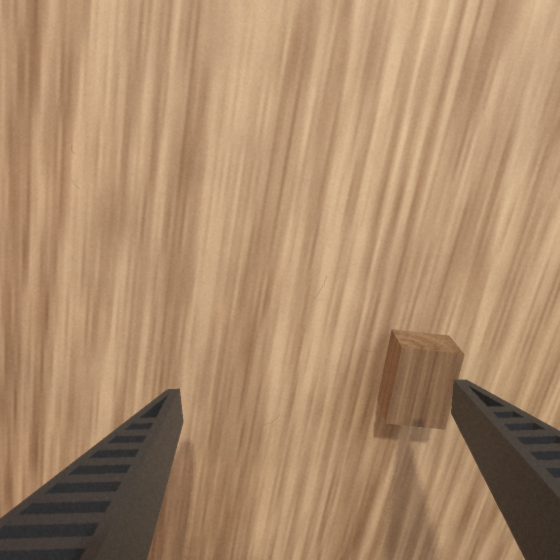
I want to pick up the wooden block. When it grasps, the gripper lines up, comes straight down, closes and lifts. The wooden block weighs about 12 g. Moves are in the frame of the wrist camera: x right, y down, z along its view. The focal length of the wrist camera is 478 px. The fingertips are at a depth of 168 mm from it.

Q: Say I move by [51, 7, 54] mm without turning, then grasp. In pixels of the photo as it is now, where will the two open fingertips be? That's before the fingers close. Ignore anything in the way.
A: [314, 390] and [519, 383]

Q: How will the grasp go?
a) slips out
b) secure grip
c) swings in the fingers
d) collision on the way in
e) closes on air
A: b

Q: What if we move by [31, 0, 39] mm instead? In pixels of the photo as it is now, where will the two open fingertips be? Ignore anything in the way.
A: [271, 381] and [490, 374]
